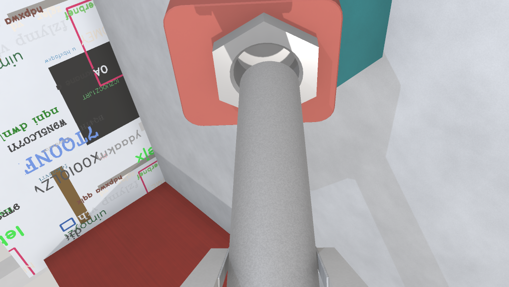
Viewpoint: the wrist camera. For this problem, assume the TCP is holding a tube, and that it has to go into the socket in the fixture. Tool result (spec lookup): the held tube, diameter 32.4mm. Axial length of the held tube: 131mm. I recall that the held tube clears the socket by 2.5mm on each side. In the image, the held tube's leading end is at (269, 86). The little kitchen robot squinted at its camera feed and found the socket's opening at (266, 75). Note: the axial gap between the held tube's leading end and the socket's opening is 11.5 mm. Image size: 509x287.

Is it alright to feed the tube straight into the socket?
Yes. It's lined up and straight, so push it straight in.
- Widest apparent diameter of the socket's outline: 66 px
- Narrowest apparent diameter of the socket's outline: 55 px
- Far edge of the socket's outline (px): (266, 101)
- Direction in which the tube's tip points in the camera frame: [0.01, -0.70, 0.72]
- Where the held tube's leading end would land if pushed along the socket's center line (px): (269, 74)
